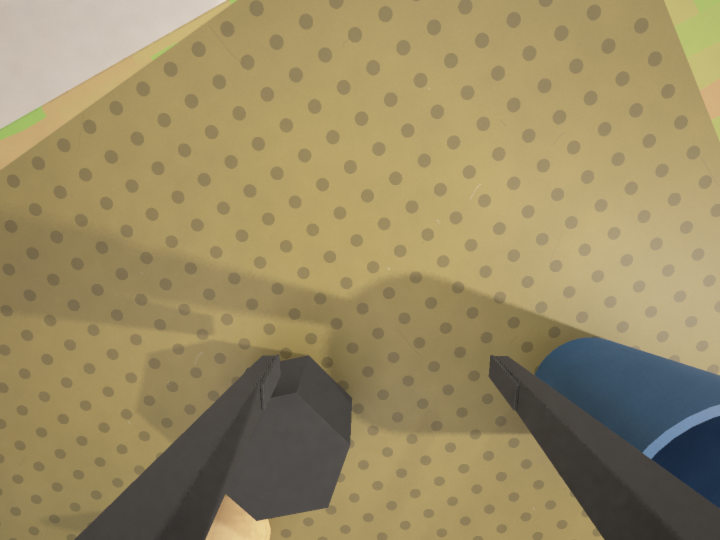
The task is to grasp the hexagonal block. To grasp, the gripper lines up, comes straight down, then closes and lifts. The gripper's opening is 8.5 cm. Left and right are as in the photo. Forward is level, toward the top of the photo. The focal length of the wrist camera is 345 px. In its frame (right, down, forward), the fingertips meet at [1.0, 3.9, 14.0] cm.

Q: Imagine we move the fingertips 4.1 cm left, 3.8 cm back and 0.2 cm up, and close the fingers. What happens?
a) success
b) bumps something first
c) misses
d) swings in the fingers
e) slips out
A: a
